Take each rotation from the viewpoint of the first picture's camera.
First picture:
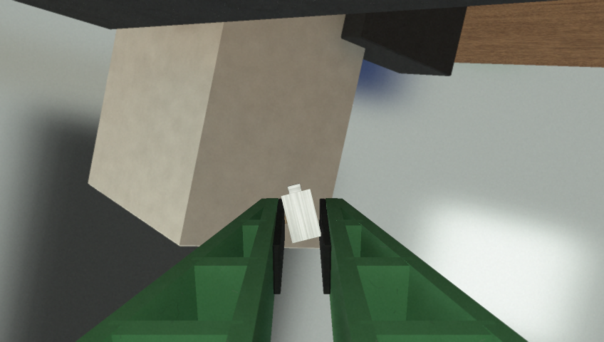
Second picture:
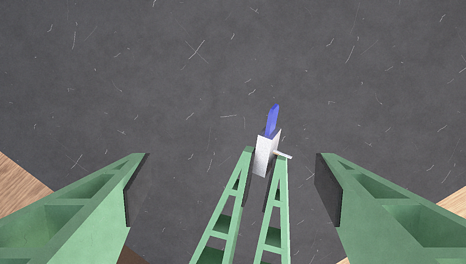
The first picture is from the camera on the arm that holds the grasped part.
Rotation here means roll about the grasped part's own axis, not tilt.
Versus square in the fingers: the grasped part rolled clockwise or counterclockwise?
counterclockwise
